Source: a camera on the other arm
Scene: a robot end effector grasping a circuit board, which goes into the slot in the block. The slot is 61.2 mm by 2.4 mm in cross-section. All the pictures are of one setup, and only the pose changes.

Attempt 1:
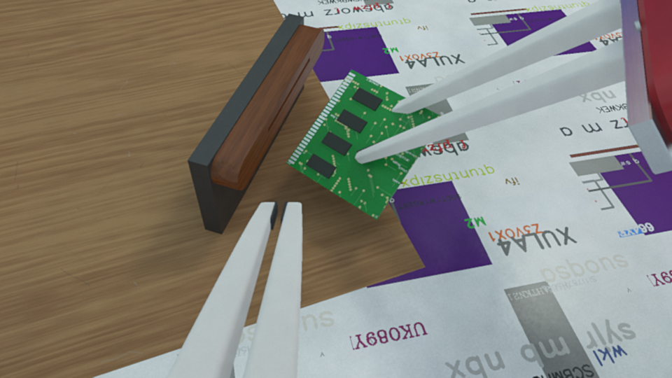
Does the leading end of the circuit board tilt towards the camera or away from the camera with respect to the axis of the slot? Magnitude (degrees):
Away, 13°
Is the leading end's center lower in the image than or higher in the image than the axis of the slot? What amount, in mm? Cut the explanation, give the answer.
Lower, 8.3 mm
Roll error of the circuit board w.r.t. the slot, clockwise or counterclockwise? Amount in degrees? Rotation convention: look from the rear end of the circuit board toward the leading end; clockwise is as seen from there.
Counterclockwise, 27°
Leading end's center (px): [319, 116]
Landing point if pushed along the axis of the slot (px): [287, 107]

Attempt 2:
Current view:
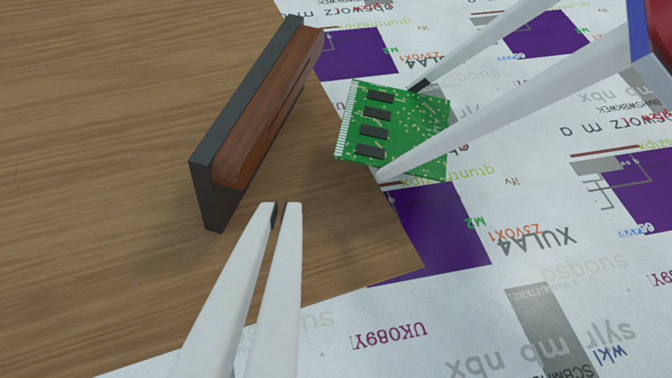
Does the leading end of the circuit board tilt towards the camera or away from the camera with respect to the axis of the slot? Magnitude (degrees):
Towards, 9°
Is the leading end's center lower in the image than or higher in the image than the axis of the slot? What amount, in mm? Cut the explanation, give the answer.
Lower, 5.2 mm
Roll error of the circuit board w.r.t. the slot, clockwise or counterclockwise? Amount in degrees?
0°
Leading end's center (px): [343, 115]
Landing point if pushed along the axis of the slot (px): [290, 102]

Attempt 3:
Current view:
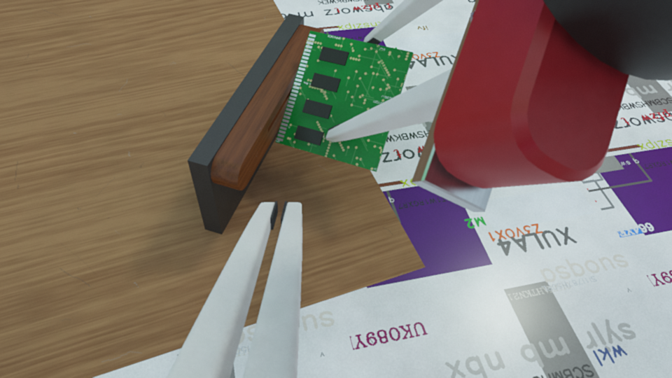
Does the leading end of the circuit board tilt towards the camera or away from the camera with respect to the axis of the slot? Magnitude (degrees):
Away, 10°
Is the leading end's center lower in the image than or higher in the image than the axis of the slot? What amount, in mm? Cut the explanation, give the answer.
Higher, 3.1 mm
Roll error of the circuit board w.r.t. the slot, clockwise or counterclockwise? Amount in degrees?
Counterclockwise, 38°
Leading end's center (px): [293, 86]
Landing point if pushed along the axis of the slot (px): [290, 86]

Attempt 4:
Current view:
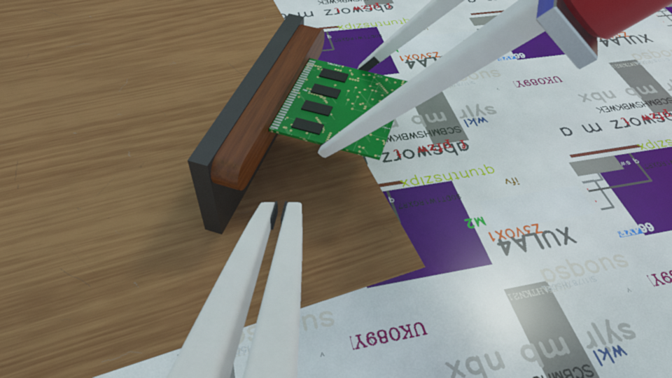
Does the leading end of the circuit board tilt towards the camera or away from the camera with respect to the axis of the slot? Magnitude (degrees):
0°
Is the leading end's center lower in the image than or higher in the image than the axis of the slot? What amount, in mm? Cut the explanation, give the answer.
0.0 mm
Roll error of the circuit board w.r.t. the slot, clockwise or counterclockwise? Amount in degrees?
0°
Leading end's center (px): [290, 92]
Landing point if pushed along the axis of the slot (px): [290, 92]

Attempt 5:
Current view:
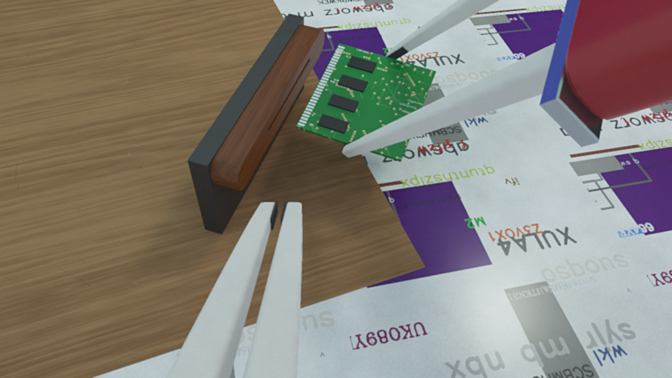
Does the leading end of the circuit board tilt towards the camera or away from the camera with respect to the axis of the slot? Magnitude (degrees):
Away, 2°
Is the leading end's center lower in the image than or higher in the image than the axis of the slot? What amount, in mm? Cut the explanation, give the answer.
Higher, 7.8 mm
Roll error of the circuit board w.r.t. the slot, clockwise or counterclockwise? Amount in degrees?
Counterclockwise, 12°
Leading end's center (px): [318, 83]
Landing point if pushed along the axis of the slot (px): [298, 78]

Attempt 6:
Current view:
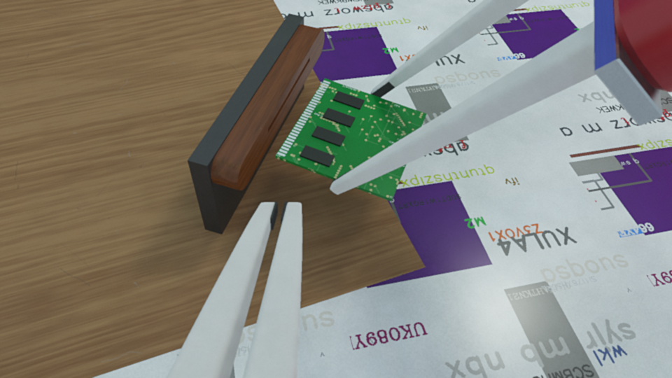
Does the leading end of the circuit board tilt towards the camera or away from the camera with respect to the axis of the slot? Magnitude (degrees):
Towards, 1°
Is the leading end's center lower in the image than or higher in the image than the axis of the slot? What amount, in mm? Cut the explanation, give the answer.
Lower, 9.8 mm
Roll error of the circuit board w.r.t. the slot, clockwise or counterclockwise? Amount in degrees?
0°
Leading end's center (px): [301, 115]
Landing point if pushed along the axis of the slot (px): [275, 108]

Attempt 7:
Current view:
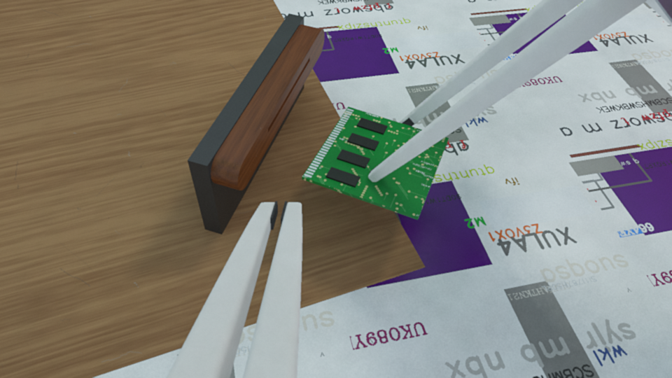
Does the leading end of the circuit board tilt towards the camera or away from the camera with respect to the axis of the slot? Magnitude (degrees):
Away, 3°
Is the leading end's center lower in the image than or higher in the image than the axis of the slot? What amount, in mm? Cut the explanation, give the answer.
Lower, 19.0 mm
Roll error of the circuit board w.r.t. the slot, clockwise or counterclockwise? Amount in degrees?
Clockwise, 5°
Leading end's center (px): [326, 140]
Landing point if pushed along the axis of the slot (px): [276, 126]

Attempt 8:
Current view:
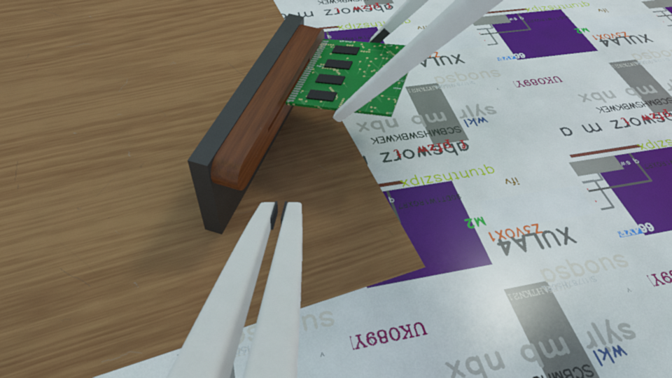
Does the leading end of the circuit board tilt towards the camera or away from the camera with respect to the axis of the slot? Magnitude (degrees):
Away, 7°
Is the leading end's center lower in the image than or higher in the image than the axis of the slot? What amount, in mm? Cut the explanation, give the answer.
Higher, 13.4 mm
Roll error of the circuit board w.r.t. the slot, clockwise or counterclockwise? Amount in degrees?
0°
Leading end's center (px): [305, 69]
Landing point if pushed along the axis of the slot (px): [304, 69]
